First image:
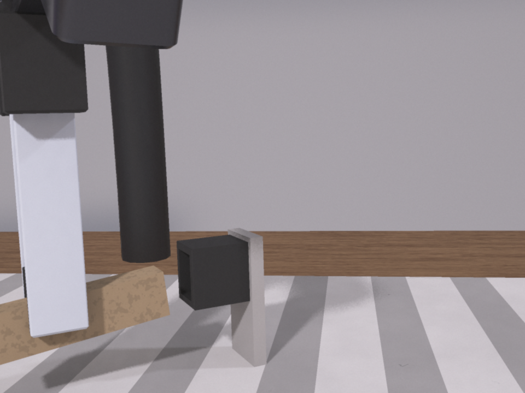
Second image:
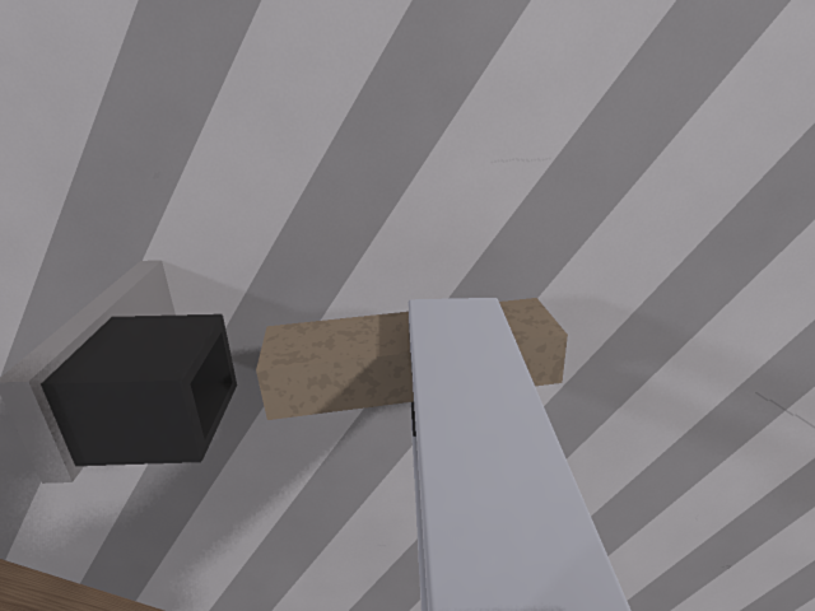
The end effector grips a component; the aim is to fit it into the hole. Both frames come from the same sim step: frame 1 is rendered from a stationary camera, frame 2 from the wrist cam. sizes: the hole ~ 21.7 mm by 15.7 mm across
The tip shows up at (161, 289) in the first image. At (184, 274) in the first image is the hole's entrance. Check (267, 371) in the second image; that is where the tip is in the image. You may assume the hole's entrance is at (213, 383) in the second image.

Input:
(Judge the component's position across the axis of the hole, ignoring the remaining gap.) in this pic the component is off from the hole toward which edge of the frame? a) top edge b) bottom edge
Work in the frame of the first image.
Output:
b
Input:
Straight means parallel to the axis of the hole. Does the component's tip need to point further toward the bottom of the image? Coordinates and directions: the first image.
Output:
Yes
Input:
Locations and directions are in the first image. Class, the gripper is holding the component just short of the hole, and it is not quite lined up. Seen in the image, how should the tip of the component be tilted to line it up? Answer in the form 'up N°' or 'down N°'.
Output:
down 6°
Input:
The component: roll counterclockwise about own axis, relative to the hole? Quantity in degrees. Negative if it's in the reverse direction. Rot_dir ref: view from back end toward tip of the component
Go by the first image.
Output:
0
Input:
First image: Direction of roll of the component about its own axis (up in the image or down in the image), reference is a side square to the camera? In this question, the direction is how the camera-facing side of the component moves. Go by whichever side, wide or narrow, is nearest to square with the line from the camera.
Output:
Down
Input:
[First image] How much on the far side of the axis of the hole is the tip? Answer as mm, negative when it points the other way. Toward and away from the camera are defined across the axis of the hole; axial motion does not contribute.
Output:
2
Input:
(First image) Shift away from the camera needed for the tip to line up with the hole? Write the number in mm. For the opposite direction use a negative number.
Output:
-2
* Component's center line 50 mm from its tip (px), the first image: (48, 320)
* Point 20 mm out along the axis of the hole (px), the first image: (142, 280)
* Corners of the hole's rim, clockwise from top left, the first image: (178, 248), (189, 255), (191, 301), (180, 293)
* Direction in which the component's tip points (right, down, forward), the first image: [0.87, -0.19, 0.45]
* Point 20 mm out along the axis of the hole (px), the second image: (298, 380)
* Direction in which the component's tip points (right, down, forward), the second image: [-0.99, 0.10, -0.11]
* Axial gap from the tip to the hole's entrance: 11 mm
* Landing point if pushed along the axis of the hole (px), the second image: (221, 372)
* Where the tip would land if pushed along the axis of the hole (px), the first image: (184, 286)
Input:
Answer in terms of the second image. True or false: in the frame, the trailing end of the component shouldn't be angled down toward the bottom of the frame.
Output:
False
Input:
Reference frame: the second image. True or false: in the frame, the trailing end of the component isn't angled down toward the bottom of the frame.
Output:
True
